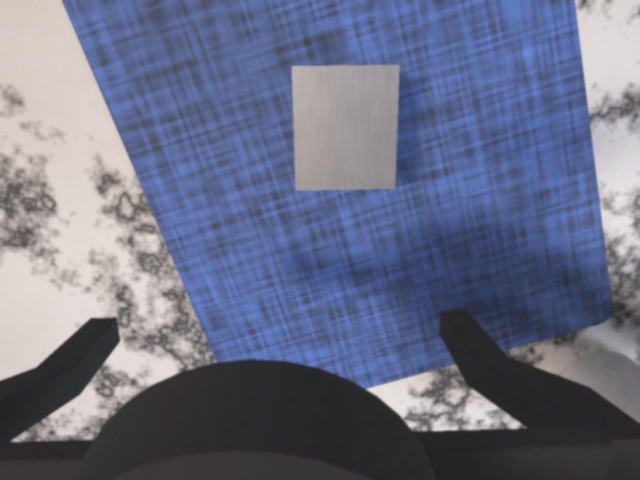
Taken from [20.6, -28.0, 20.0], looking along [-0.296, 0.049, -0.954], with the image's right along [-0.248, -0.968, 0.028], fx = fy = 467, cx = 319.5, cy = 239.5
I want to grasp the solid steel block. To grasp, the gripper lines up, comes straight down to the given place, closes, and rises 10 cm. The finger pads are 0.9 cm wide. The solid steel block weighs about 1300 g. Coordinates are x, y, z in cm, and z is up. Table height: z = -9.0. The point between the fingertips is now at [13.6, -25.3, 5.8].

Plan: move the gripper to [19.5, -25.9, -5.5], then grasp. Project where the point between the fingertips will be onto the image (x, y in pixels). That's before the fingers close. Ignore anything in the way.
[272, 125]

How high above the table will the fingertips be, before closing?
3.5 cm

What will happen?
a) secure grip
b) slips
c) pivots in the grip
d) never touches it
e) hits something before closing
e
